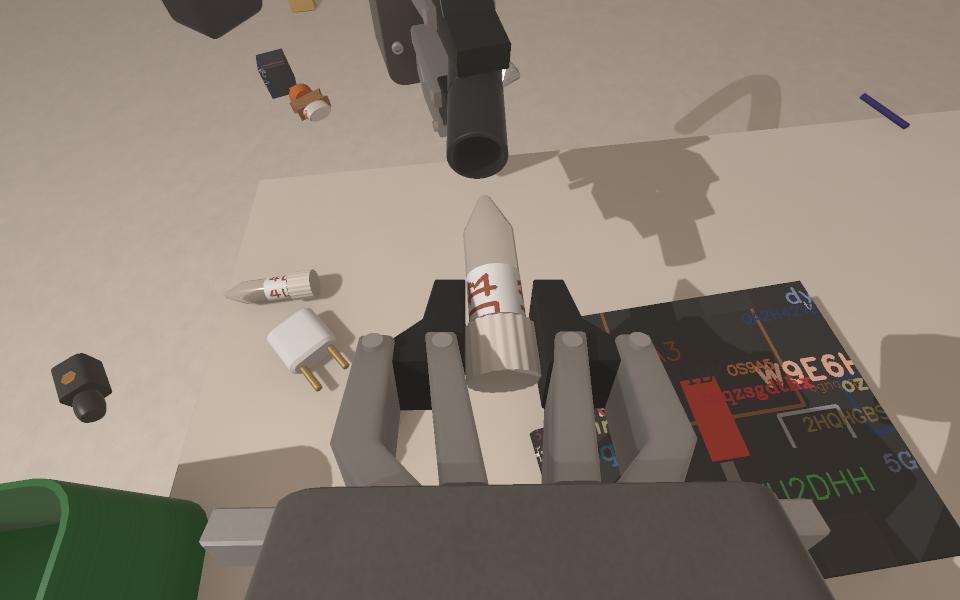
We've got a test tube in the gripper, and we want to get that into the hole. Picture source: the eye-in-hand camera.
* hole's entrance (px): x=477, y=157
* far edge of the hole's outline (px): x=478, y=176
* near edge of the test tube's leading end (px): x=484, y=194
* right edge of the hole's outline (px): x=503, y=156
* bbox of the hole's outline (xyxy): [451, 136, 503, 176]
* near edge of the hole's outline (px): x=476, y=136
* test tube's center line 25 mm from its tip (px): x=491, y=265
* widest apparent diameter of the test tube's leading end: 12 px
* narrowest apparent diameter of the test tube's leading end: 8 px
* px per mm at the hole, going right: 3.2
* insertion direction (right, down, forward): [-0.03, -0.89, 0.46]
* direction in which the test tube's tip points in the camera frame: [-0.08, -0.88, 0.48]
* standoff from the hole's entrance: 10.3 mm
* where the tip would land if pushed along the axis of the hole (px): x=483, y=174
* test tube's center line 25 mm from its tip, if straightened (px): x=487, y=266

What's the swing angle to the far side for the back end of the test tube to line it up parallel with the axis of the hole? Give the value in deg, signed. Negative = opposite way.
1

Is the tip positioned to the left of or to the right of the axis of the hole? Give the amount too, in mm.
right, 1.7 mm

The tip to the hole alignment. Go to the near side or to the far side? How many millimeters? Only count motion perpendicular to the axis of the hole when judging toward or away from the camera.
near side, 7.4 mm

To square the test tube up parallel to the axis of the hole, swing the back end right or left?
left

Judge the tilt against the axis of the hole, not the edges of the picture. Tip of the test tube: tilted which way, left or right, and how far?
3° to the left
